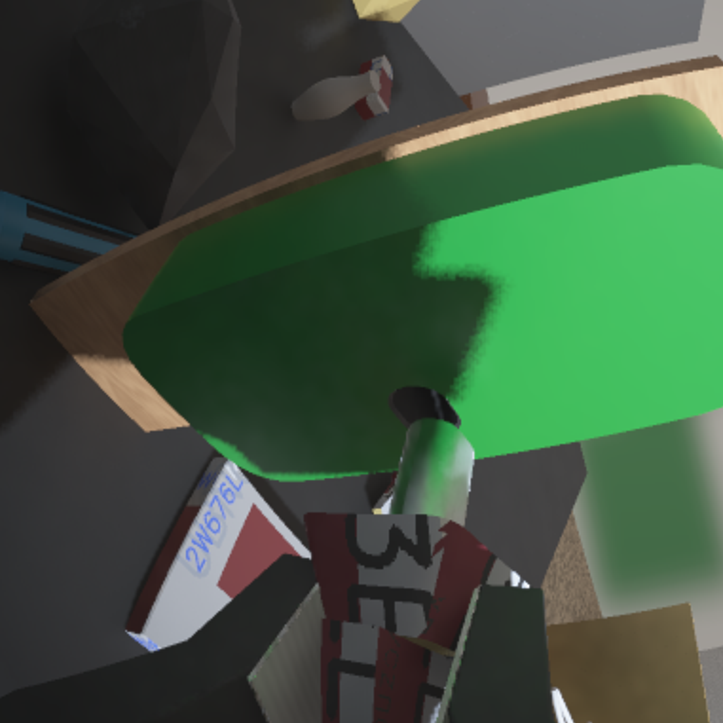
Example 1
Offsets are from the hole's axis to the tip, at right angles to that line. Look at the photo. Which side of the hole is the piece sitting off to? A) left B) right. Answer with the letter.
B
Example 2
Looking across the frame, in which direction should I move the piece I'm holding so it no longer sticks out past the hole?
To the left.
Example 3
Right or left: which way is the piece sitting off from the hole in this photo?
right
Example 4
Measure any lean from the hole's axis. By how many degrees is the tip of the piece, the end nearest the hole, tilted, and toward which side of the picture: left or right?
6° to the right
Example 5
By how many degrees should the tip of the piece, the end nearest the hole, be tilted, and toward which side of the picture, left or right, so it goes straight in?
6° to the left
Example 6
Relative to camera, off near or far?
Near
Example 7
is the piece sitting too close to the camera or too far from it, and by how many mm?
too close to the camera, 2.3 mm
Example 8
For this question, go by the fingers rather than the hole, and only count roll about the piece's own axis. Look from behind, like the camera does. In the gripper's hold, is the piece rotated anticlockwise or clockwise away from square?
It's rotated anticlockwise by 16 degrees.
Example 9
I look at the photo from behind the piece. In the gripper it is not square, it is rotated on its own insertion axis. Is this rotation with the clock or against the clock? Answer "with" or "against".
against
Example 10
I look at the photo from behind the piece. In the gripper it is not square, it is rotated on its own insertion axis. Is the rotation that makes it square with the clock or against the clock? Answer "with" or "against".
with
